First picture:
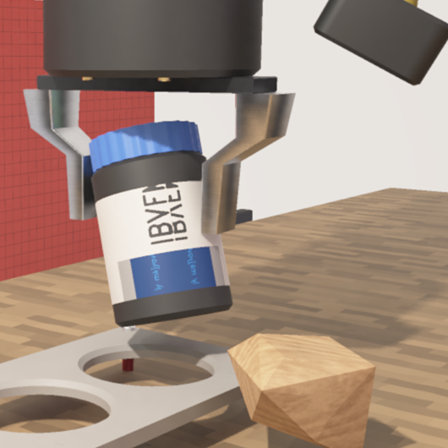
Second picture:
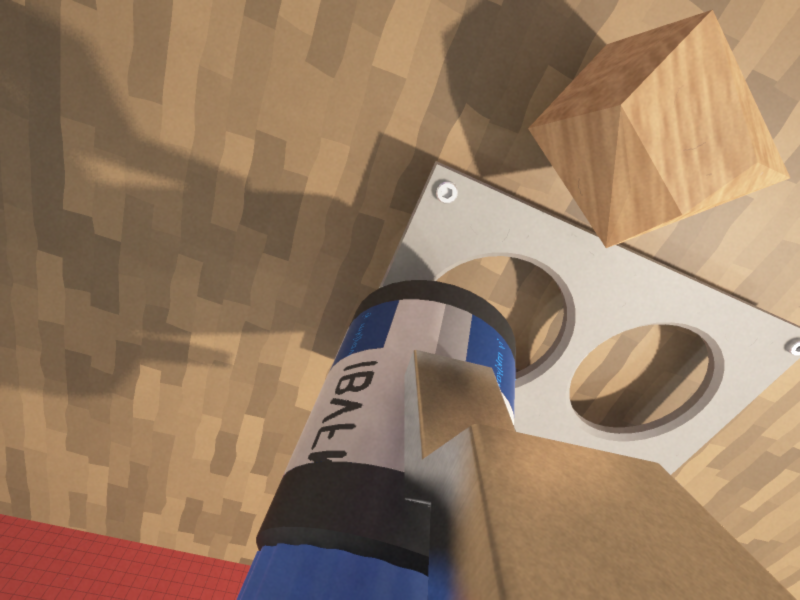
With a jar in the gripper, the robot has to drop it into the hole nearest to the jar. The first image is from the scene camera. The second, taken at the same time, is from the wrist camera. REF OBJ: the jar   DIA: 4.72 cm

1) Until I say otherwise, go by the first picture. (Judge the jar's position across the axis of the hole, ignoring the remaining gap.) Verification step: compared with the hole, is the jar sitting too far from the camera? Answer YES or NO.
YES
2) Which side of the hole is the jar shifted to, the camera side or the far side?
The far side, 18.4 mm.
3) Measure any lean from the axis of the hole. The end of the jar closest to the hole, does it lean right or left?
It leans right.
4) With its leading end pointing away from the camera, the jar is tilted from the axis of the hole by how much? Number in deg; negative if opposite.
-15.7
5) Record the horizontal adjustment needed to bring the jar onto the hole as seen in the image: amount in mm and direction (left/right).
10.1 mm left
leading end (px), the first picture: (174, 318)
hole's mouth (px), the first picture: (148, 363)
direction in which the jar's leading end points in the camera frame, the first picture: [0.16, 0.98, -0.12]
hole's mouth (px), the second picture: (491, 329)
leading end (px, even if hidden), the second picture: (432, 338)
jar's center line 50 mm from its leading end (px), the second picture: (391, 516)
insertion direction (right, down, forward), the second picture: [0.00, -0.48, 0.88]
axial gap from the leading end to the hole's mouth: 13.2 mm
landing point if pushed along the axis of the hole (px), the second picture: (430, 315)
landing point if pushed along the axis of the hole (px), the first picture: (174, 350)
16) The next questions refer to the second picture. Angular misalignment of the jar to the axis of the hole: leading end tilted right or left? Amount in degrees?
right, 15.6°
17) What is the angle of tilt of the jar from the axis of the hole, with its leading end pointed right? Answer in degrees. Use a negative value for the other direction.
15.6
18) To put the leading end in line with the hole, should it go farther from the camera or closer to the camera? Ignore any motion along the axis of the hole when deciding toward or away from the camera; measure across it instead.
farther
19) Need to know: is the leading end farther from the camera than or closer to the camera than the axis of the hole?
closer
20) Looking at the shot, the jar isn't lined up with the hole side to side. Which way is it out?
Left
